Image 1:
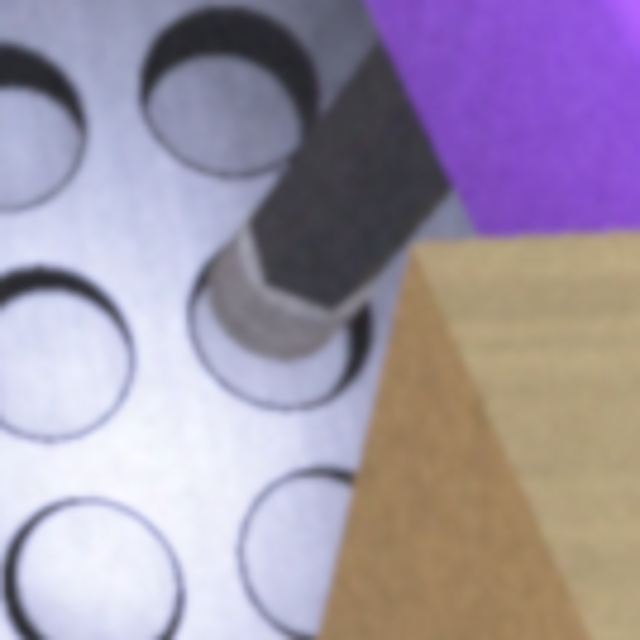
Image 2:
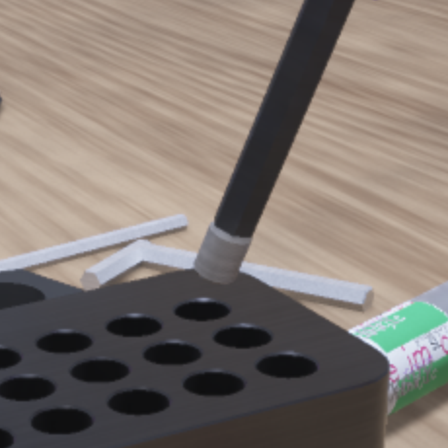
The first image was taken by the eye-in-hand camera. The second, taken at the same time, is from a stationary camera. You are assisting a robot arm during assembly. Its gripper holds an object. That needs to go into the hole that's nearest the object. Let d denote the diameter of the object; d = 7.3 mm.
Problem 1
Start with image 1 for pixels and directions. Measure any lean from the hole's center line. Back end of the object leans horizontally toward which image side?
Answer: Right

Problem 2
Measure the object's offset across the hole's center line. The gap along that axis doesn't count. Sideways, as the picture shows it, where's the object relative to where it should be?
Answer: Too far left

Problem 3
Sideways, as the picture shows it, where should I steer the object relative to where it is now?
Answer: Further right

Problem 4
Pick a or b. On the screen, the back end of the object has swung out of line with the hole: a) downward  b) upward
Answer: b

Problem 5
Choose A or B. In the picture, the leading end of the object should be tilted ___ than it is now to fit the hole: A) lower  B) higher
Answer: B

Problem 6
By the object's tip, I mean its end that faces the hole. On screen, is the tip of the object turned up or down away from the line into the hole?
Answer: down
